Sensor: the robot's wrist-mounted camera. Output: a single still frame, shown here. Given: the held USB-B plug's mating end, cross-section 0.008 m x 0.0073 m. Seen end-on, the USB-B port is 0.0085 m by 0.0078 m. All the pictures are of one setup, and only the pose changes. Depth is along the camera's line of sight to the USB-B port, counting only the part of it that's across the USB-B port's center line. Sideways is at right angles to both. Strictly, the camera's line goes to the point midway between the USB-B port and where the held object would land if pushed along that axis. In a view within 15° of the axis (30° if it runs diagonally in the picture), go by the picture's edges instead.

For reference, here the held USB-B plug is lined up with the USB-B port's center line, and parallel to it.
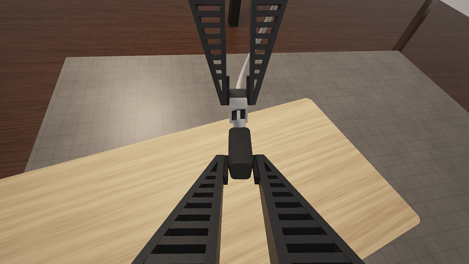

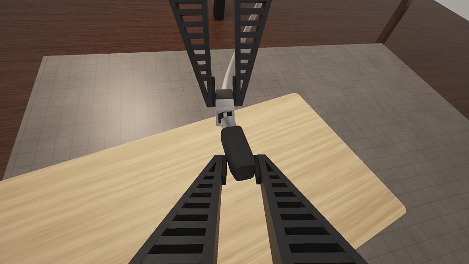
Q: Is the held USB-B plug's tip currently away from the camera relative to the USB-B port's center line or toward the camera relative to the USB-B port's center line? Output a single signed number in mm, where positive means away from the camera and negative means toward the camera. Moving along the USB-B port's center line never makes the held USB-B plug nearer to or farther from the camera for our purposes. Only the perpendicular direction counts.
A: -1.5
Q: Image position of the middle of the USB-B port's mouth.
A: (225,118)
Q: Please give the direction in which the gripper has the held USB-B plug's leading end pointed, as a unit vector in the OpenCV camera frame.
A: [-0.24, -0.64, 0.73]

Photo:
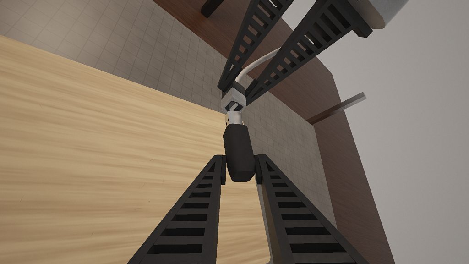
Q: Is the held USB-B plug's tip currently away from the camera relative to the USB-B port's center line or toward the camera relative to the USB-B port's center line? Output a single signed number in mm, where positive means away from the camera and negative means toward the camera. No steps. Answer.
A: -2.2
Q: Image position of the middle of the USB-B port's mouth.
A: (233,108)
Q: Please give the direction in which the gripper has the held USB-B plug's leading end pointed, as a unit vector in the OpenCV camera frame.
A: [-0.14, -0.77, 0.62]

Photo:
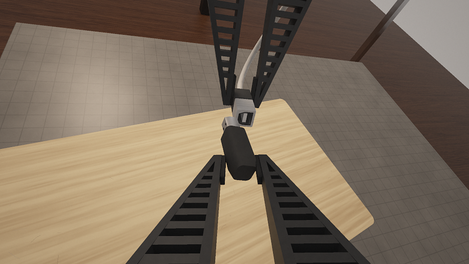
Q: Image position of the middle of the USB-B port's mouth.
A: (244,118)
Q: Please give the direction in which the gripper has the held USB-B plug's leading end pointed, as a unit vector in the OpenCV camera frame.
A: [-0.20, -0.64, 0.74]

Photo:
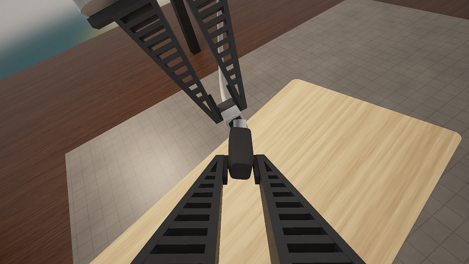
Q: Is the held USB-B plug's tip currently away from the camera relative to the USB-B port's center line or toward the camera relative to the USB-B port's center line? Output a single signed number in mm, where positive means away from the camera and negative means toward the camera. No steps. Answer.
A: -2.1
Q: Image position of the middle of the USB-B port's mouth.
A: (236,124)
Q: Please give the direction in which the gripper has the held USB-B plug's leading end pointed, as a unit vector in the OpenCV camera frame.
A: [-0.01, -0.58, 0.82]

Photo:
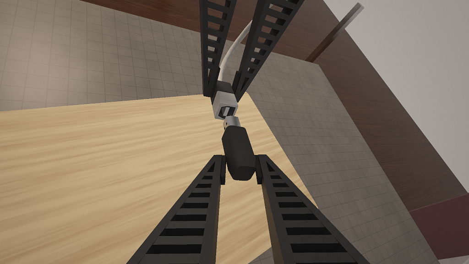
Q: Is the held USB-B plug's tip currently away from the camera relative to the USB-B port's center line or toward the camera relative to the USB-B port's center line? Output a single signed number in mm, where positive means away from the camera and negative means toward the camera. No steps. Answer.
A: +2.5
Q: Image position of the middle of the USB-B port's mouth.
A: (226,112)
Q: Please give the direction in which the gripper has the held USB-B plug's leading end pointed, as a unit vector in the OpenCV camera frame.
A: [-0.18, -0.65, 0.73]

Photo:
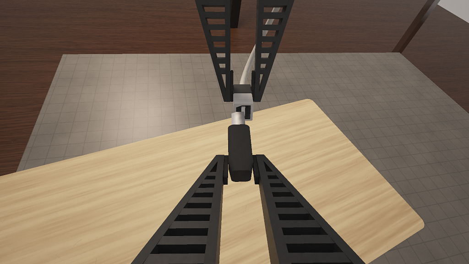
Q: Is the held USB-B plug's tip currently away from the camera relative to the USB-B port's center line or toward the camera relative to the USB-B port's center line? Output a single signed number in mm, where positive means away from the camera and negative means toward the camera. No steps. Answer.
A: +0.2
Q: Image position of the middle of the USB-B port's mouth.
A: (243,112)
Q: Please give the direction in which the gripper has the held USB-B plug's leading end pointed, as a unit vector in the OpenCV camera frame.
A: [-0.03, -0.75, 0.66]

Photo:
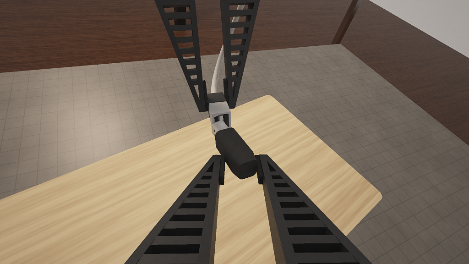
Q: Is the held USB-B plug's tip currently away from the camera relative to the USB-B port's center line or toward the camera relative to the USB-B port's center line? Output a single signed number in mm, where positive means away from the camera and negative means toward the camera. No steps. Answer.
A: +0.7
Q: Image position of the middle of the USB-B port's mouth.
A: (221,121)
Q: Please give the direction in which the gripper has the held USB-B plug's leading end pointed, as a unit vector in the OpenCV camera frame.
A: [-0.41, -0.52, 0.75]
